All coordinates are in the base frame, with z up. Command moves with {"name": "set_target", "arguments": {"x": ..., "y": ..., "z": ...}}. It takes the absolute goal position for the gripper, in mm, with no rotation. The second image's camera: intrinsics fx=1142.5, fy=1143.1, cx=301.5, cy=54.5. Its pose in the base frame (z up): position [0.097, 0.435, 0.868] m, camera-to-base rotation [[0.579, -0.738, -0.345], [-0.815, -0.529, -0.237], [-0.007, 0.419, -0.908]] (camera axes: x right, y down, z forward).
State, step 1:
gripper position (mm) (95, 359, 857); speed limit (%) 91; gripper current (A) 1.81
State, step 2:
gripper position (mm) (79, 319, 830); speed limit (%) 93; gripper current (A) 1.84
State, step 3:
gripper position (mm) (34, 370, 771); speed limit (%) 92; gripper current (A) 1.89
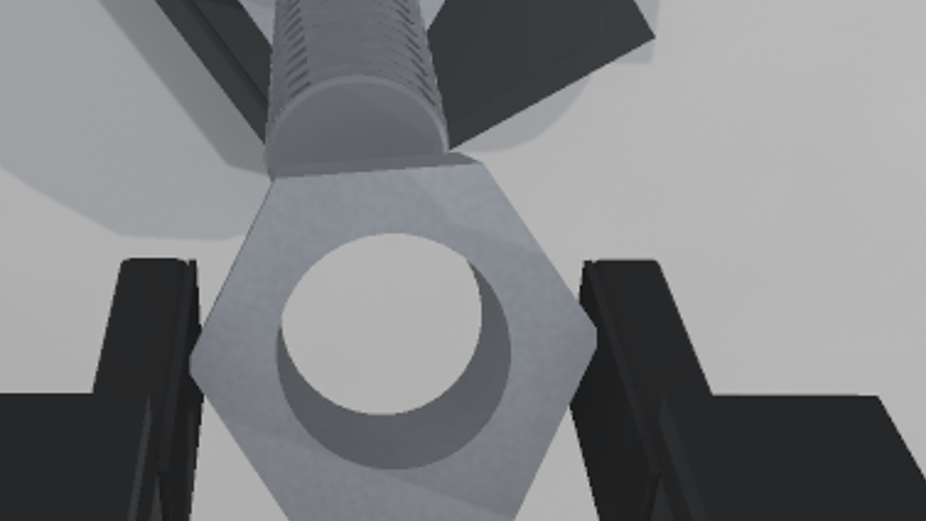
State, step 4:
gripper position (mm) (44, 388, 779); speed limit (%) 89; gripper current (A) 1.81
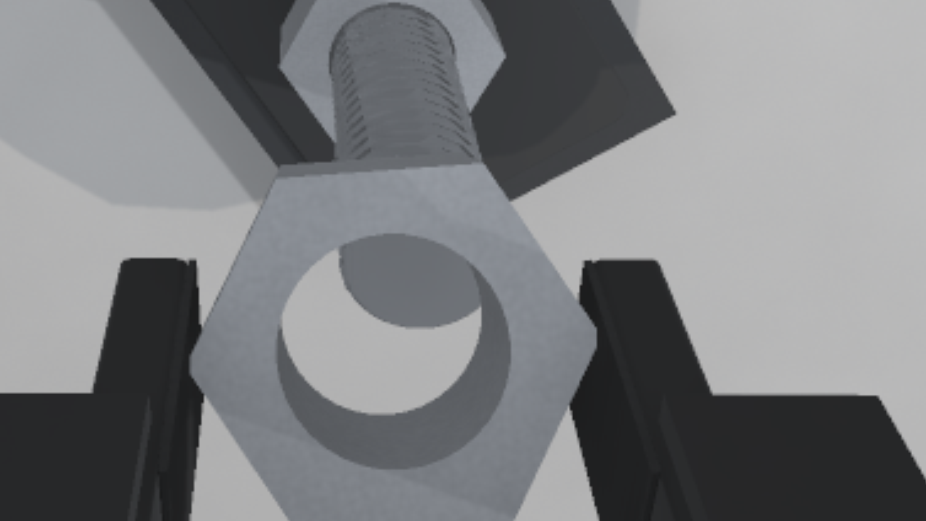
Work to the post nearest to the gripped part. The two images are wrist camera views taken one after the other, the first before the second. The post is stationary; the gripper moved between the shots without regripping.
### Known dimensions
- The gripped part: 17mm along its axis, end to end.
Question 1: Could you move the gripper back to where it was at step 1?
{"name": "set_target", "arguments": {"x": 95, "y": 359, "z": 857}}
